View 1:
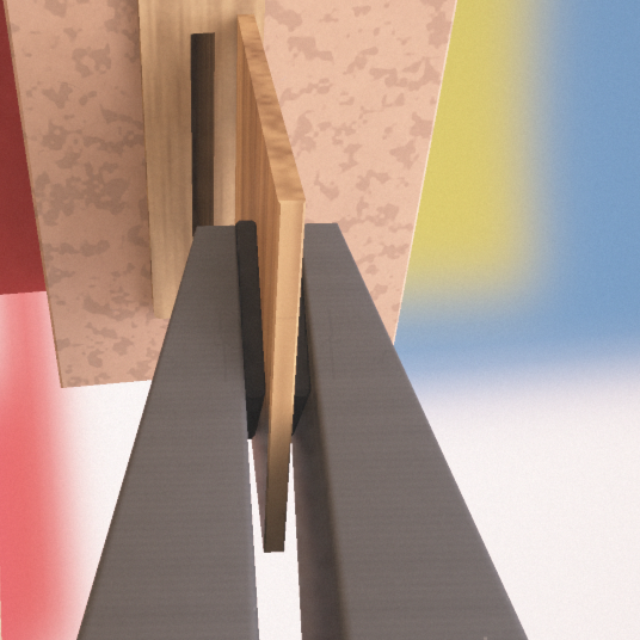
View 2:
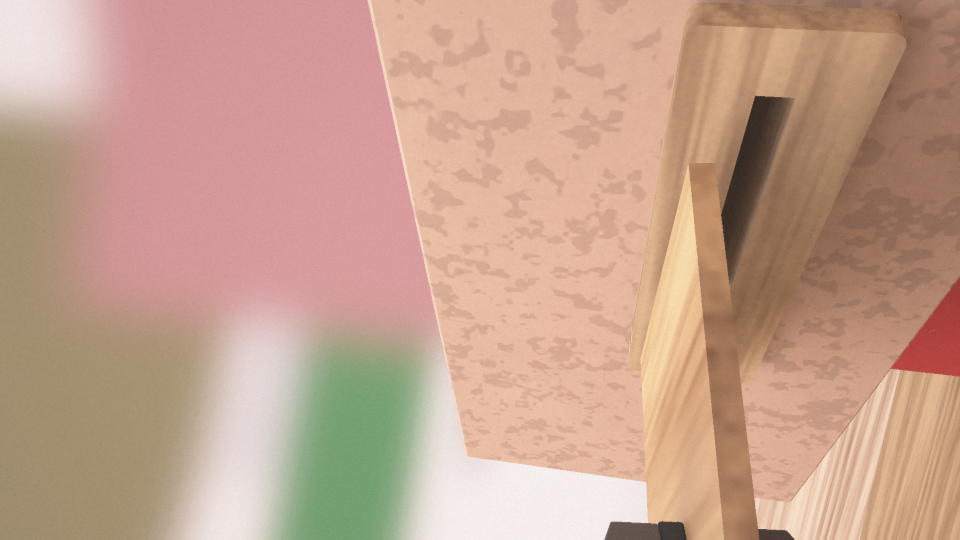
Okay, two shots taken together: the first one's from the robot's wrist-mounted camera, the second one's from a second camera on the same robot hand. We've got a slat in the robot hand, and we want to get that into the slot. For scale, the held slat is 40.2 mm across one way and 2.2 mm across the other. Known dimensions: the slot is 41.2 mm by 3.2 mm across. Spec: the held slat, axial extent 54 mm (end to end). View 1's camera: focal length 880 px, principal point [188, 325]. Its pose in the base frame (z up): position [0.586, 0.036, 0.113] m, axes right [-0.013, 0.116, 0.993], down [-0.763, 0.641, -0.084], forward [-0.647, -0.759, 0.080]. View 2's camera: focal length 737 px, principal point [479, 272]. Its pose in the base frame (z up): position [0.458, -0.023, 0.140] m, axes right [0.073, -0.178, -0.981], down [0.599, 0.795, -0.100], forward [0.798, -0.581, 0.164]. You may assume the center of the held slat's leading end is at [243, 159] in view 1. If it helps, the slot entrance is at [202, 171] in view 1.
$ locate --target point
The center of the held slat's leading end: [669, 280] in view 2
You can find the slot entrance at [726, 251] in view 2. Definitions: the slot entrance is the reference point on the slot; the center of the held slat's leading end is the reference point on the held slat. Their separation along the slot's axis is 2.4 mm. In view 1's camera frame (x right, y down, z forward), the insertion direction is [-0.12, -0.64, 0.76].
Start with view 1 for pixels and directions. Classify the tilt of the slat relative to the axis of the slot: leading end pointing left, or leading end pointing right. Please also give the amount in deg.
4° right

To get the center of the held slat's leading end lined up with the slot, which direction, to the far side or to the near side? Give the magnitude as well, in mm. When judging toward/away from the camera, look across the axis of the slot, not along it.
1.5 mm to the far side

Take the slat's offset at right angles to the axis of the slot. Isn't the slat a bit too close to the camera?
Yes

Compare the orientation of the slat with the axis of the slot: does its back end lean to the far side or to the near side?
Near side

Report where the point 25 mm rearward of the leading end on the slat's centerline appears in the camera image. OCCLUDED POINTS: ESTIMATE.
[256, 244]

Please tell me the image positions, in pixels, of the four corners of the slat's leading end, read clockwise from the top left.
[237, 13], [254, 13], [248, 280], [234, 280]

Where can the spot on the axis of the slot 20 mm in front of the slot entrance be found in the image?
[222, 251]

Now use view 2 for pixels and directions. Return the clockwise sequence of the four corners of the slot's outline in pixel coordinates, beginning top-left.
[755, 95], [795, 98], [708, 353], [682, 350]

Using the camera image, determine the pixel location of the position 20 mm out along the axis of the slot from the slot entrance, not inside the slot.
[730, 425]

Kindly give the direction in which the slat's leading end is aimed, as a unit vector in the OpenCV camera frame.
[0.07, -0.86, 0.51]

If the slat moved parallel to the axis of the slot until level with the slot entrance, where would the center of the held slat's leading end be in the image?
[670, 263]

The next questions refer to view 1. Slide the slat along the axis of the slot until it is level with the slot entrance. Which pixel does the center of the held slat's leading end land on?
[240, 151]

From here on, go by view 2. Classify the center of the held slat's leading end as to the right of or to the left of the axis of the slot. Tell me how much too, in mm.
5.8 mm left

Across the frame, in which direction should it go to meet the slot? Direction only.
right
